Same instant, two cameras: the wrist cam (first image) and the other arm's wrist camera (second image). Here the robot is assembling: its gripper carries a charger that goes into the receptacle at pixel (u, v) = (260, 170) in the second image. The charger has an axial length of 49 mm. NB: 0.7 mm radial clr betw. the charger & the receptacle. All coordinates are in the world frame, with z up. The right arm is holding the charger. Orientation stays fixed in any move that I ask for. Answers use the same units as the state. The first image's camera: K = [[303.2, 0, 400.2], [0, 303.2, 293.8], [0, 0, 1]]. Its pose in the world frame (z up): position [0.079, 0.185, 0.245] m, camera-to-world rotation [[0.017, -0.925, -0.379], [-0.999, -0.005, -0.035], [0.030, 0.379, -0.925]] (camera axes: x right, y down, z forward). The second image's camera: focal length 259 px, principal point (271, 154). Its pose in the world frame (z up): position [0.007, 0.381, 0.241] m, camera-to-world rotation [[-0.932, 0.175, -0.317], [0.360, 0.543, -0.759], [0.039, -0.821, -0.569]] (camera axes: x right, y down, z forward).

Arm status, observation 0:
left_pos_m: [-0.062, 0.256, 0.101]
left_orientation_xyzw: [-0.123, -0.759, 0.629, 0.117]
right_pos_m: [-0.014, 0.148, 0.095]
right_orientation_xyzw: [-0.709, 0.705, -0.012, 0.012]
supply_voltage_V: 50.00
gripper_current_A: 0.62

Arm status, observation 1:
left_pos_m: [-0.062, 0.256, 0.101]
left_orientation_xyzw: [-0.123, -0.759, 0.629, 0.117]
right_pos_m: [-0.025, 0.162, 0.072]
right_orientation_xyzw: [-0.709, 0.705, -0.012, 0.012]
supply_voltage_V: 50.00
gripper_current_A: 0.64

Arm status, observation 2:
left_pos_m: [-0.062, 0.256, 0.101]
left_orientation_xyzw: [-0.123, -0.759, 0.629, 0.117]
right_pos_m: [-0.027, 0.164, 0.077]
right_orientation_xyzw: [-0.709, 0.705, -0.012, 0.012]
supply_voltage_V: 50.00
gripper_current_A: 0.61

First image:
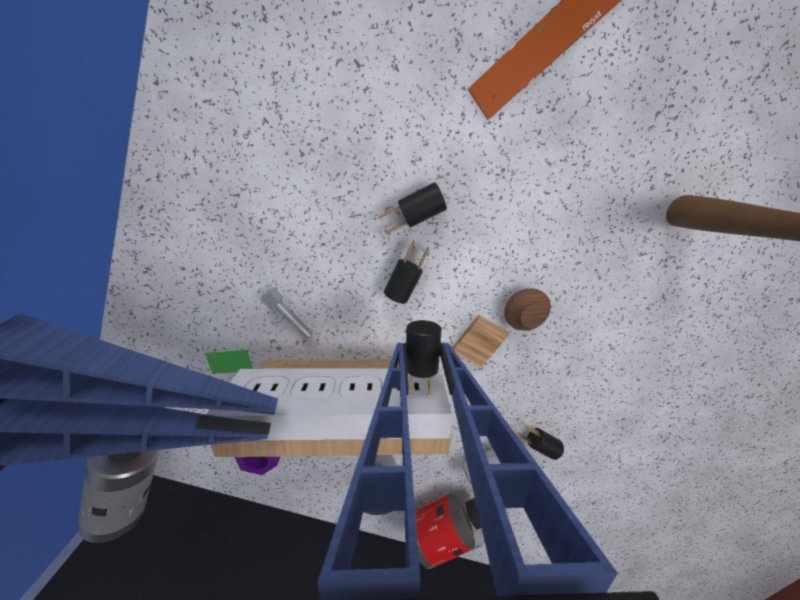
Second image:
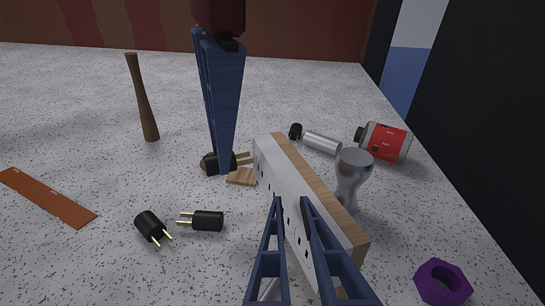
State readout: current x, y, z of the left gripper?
[-0.062, 0.256, 0.101]
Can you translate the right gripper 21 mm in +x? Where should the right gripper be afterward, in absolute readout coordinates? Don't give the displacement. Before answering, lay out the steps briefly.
Now at [-0.027, 0.164, 0.077]
Move by [0.021, 0.000, 0.000]
x: -0.027 + 0.021 = -0.006
y: 0.164 + 0.000 = 0.164
z: 0.077 + 0.000 = 0.077
Final answer: [-0.006, 0.164, 0.077]
